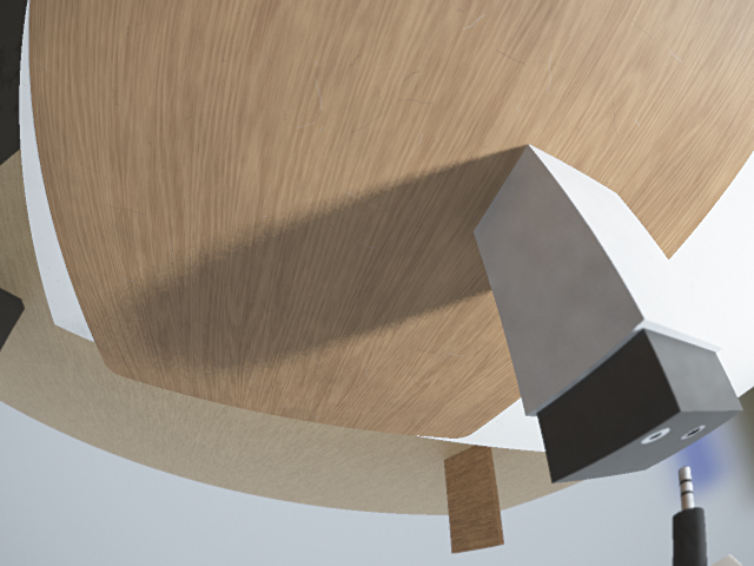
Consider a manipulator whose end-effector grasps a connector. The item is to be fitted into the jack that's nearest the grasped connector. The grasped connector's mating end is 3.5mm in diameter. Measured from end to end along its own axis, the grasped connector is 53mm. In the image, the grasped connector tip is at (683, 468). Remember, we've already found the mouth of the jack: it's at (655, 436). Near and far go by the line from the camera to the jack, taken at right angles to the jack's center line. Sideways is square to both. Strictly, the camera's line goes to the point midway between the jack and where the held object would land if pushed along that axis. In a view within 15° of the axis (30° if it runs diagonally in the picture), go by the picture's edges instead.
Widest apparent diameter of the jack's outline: 15 px
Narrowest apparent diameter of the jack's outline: 3 px
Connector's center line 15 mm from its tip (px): (688, 518)
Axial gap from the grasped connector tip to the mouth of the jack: 12.0 mm
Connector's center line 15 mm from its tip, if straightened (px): (697, 519)
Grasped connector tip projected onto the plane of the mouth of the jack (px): (670, 430)
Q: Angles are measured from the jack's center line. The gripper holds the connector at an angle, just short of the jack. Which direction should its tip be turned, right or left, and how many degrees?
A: Left, 9 degrees
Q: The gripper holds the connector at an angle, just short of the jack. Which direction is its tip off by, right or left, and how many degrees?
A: Right, 9 degrees
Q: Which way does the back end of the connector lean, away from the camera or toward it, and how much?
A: Toward the camera, 24 degrees.
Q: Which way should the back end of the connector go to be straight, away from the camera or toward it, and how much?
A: Away from the camera, 24 degrees.
